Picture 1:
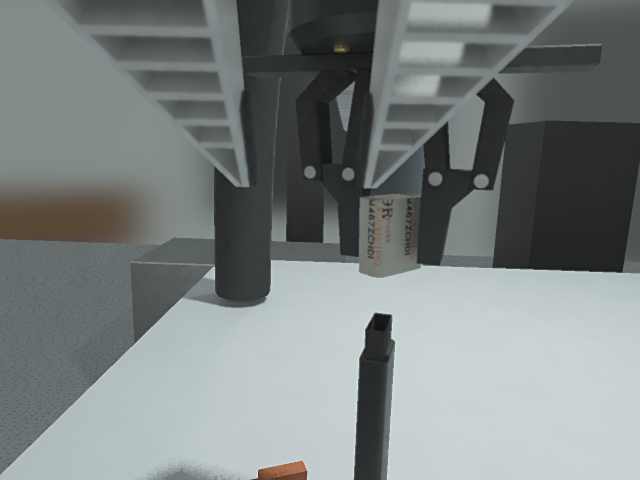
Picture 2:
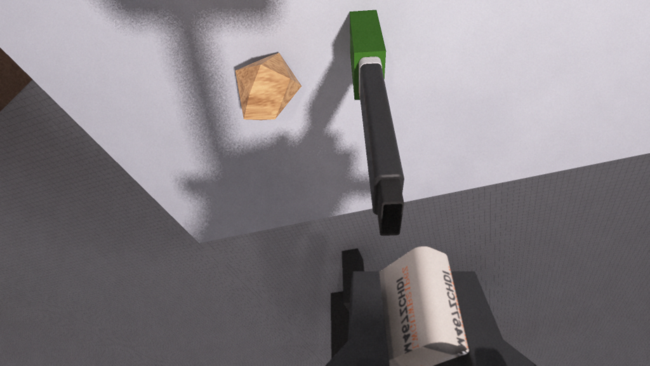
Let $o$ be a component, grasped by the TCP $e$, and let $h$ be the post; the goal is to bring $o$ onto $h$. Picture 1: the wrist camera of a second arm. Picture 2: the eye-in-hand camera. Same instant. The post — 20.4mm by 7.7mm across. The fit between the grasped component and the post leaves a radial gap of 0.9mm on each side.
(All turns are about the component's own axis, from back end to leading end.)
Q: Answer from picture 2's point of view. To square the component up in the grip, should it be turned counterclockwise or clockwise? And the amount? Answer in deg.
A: 31° counterclockwise
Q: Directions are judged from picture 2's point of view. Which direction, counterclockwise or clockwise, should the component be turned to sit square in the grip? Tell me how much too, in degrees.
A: 31° counterclockwise
